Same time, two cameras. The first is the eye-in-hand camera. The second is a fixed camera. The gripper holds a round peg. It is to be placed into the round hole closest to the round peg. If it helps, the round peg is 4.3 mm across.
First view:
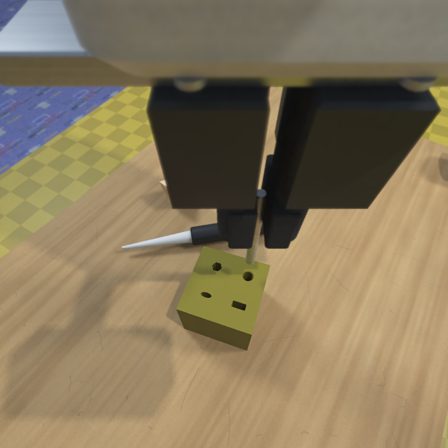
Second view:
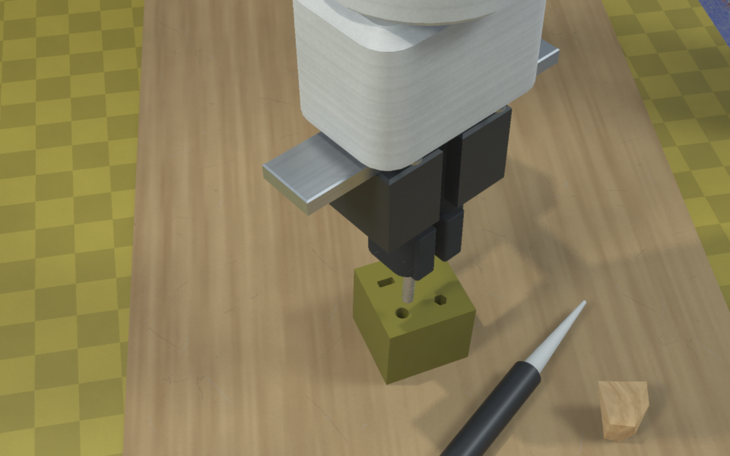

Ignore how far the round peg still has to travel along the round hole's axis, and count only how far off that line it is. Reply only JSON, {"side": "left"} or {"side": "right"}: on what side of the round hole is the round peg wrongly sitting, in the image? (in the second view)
{"side": "right"}

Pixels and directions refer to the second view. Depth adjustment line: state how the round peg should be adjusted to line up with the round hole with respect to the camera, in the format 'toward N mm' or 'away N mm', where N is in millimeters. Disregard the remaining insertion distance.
away 1.9 mm
